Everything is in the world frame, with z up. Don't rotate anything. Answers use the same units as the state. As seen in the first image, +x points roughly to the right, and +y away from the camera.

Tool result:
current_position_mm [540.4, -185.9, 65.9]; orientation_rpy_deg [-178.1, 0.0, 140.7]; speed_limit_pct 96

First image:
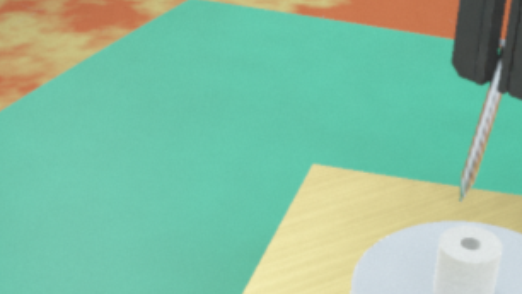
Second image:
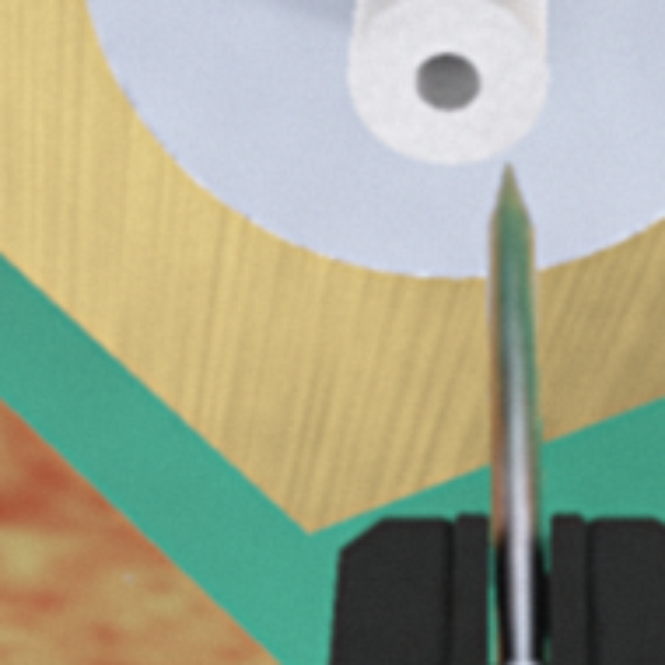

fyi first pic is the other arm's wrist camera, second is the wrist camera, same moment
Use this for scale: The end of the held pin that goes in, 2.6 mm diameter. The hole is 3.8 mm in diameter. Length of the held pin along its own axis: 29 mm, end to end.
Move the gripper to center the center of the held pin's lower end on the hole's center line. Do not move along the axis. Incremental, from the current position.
[2.6, -2.2, 0.0]
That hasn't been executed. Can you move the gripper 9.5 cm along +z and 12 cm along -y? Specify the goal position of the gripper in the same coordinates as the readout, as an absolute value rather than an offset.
[540.4, -305.9, 160.9]
